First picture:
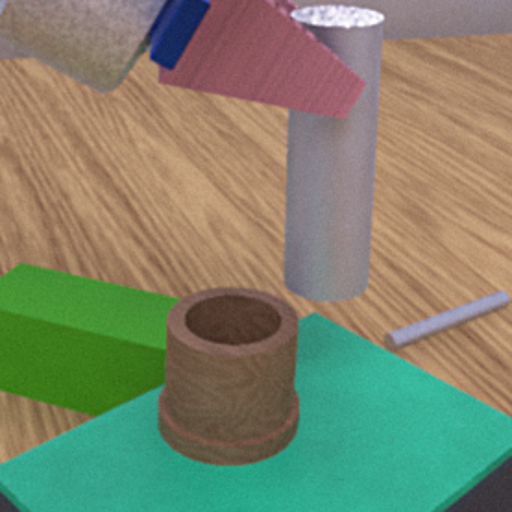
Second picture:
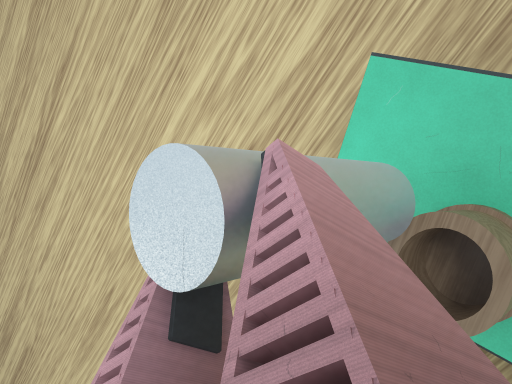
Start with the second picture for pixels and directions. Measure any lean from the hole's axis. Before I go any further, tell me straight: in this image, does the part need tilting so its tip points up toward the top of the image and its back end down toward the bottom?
No

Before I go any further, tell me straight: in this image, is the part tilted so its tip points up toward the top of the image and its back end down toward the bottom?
Yes

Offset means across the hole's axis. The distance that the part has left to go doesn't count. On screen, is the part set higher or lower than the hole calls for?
higher

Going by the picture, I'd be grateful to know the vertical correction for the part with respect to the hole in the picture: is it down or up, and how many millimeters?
Down, 25.0 mm

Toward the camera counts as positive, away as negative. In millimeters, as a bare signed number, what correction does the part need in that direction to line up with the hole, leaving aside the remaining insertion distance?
11.1

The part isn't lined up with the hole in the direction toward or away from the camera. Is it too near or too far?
Too far

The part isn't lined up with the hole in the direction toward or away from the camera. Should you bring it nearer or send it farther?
Nearer
